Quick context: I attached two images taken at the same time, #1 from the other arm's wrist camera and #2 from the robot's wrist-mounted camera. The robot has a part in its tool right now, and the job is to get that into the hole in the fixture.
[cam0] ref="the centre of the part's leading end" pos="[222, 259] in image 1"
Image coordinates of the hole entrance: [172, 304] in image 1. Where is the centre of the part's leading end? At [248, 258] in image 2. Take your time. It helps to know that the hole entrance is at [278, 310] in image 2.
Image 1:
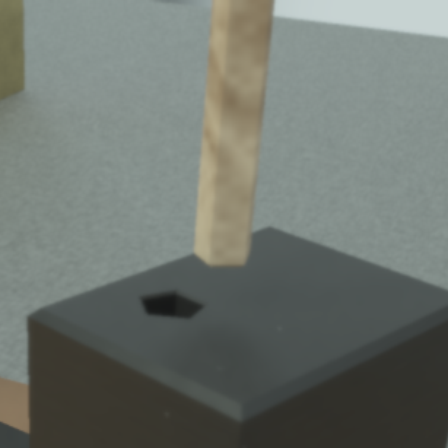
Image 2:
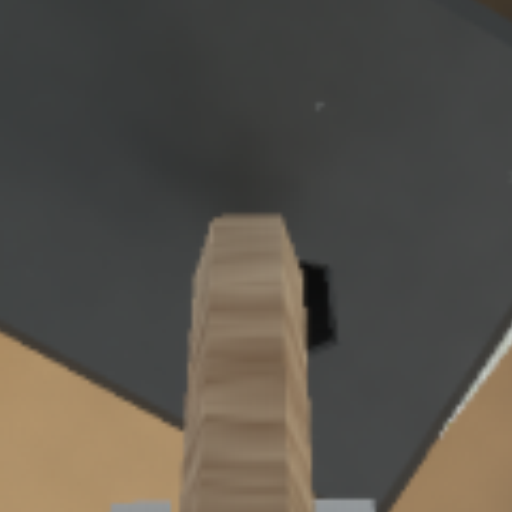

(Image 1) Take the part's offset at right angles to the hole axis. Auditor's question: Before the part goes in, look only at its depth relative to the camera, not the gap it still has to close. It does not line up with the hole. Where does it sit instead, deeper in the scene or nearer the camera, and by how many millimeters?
Deeper in the scene, 1.0 mm
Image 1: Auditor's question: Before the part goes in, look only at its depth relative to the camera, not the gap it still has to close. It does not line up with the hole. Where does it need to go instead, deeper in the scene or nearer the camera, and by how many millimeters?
Nearer the camera, 1.0 mm
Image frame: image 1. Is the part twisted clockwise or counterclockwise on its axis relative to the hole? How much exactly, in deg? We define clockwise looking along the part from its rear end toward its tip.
14 deg counterclockwise
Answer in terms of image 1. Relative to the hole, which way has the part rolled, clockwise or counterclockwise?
counterclockwise
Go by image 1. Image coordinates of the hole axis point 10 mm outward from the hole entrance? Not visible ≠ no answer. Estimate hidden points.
[176, 230]
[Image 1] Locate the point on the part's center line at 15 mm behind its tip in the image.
[233, 141]
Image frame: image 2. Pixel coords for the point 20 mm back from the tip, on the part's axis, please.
[247, 360]
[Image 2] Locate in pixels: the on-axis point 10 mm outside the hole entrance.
[280, 360]
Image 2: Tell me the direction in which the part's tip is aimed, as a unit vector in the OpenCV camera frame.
[0.00, -0.37, 0.93]
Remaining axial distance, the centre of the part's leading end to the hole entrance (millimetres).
6.1 mm
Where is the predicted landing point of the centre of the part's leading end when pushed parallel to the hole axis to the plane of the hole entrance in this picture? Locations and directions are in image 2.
[247, 230]
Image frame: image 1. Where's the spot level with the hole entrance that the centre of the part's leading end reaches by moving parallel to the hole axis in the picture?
[219, 304]
